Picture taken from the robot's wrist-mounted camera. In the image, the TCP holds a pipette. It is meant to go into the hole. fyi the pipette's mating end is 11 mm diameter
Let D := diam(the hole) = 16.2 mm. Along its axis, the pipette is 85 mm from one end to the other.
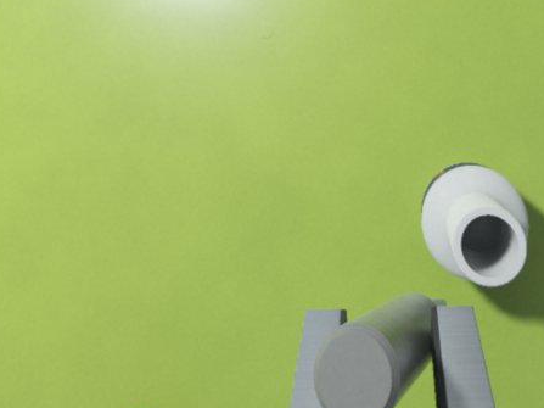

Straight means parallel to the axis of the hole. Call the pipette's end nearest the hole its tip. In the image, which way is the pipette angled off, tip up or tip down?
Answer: Tip down
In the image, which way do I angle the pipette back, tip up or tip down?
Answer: Tip up
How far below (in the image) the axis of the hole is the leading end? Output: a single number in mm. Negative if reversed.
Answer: 12.6
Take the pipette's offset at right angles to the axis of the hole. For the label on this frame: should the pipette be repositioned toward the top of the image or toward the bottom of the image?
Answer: Top
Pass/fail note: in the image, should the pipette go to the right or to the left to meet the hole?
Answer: To the right
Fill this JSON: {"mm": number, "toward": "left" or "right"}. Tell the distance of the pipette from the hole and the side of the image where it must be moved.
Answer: {"mm": 13.9, "toward": "right"}
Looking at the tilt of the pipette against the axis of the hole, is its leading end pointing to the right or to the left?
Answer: right
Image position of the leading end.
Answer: (442, 303)
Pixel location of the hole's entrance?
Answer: (489, 245)
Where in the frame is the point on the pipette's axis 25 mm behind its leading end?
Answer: (426, 316)
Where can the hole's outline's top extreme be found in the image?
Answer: (488, 214)
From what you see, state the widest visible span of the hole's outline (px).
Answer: 64
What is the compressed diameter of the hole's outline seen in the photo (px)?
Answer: 57
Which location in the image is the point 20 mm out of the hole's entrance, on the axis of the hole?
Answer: (498, 259)
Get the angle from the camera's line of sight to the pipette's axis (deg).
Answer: 10
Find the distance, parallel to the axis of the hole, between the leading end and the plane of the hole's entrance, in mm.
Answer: Unclear from nearly end-on: roughly 5 to 25 mm. A look from the side would help.
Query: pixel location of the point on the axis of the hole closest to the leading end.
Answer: (493, 251)
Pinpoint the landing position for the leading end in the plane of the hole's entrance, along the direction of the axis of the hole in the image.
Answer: (441, 295)
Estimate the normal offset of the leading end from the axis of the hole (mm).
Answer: 18.7
